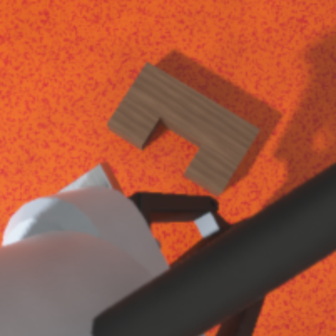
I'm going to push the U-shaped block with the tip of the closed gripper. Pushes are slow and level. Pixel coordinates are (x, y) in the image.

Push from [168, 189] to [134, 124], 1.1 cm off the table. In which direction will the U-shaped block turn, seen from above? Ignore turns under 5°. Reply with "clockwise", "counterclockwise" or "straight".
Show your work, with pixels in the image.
In the image, it goes mostly up.
The center of mass is at [184, 126].
The push's line passes left of the center of mass.
Pushing up, left of the center of mass, turns it clockwise.
Answer: clockwise
